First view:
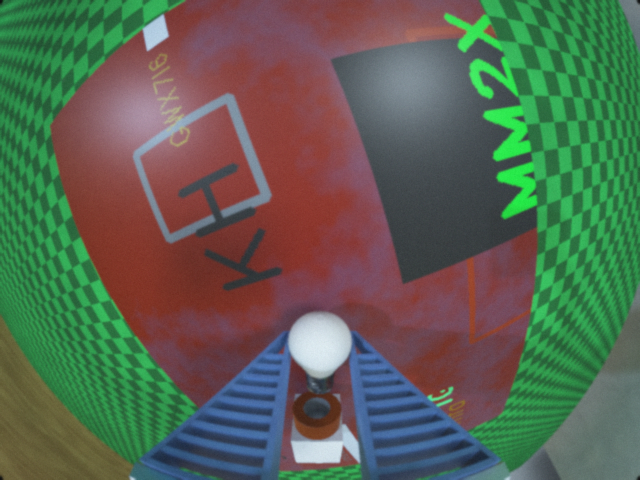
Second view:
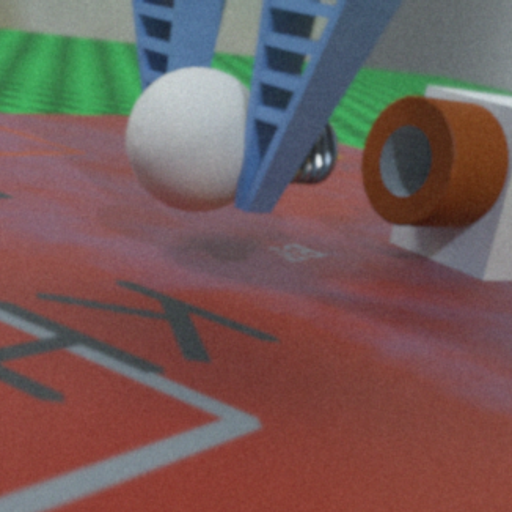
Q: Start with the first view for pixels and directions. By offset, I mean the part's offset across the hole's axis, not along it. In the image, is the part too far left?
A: No
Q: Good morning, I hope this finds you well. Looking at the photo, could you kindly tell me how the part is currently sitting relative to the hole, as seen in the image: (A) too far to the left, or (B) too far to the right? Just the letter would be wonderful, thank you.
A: B
